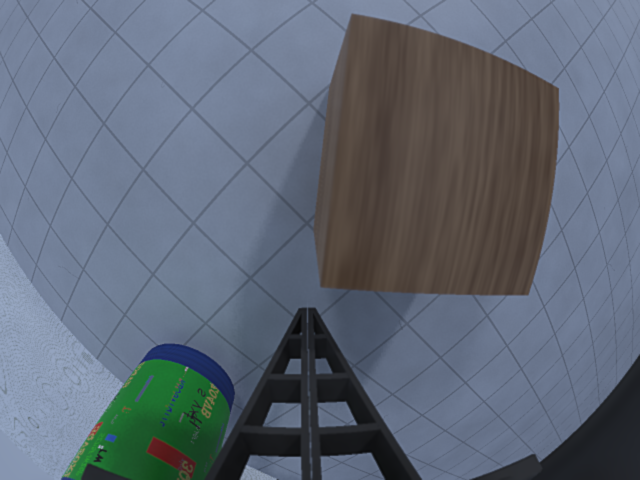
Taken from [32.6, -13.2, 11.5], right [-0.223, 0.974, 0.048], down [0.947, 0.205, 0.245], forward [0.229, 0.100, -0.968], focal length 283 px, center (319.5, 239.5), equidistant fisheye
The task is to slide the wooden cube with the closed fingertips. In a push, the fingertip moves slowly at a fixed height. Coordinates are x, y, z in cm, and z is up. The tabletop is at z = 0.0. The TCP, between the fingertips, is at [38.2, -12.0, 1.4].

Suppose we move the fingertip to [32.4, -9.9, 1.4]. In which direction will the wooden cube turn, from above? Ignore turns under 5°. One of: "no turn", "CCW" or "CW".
no turn

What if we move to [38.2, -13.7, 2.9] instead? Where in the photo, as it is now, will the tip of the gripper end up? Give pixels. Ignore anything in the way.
[260, 327]

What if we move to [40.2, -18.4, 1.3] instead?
[160, 319]

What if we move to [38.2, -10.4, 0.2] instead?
[342, 308]
